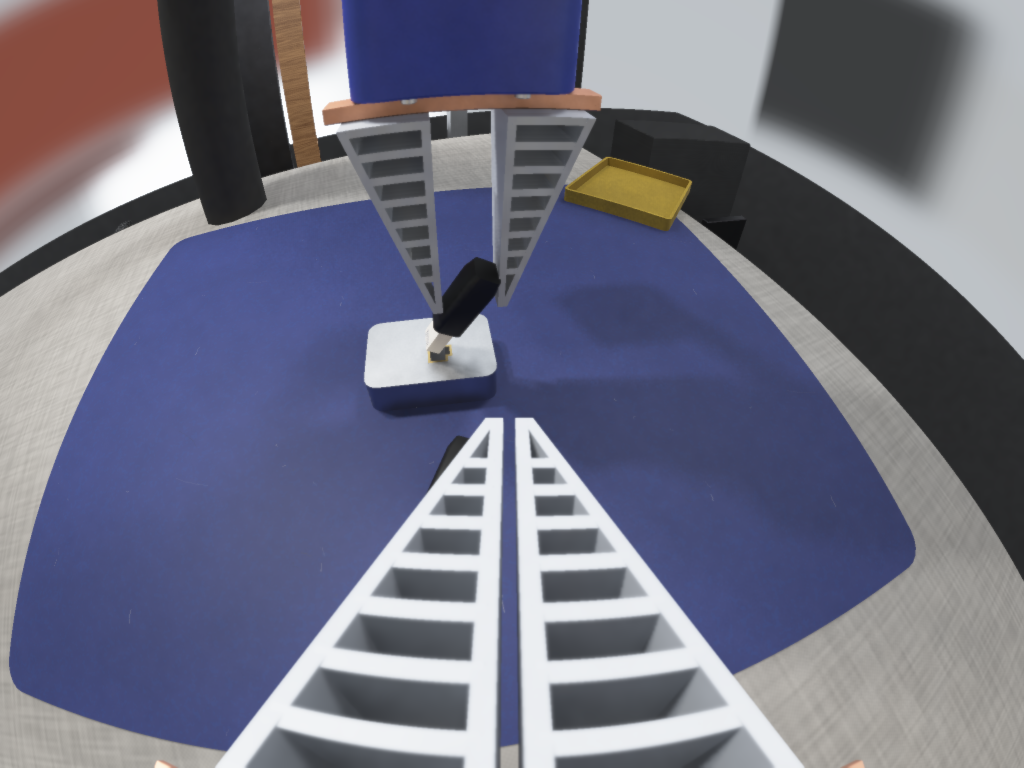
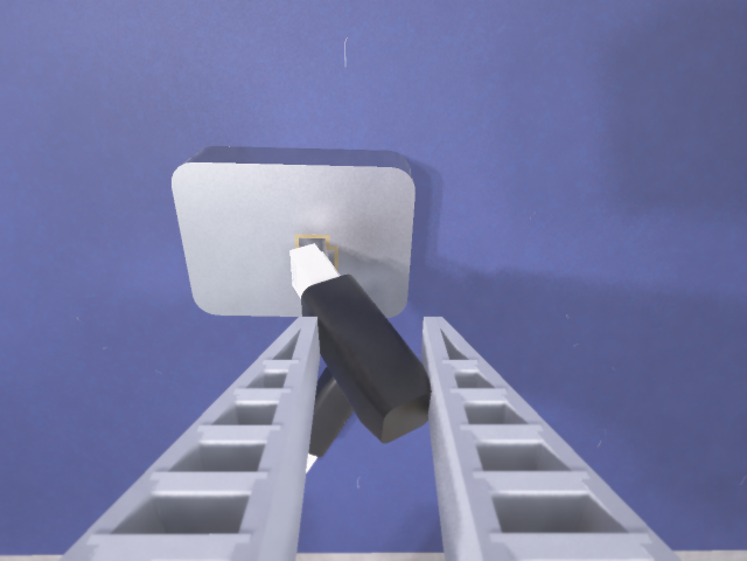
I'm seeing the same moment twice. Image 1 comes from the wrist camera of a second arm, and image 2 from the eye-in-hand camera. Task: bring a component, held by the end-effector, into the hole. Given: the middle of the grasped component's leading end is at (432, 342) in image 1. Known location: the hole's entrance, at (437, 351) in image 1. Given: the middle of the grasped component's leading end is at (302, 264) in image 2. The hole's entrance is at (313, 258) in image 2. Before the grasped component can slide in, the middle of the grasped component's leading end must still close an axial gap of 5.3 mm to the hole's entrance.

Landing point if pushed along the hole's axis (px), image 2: (305, 255)

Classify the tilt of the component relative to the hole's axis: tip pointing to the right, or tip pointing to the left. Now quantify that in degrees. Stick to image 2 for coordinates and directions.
Left, 32 deg

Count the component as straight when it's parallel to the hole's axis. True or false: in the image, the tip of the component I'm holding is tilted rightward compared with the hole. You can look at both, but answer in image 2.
False
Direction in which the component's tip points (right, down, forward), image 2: [-0.49, -0.59, 0.64]
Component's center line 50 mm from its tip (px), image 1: (487, 271)
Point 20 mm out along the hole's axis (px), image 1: (433, 318)
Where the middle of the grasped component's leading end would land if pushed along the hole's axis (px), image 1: (433, 350)

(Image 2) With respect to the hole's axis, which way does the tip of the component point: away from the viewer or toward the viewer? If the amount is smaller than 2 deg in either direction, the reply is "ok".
Toward
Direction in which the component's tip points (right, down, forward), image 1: [-0.54, 0.48, 0.69]
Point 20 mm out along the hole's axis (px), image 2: (303, 297)

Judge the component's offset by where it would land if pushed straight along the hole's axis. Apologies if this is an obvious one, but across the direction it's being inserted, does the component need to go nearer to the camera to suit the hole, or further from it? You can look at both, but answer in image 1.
nearer

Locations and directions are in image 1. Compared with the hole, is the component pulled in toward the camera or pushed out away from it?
Pushed out
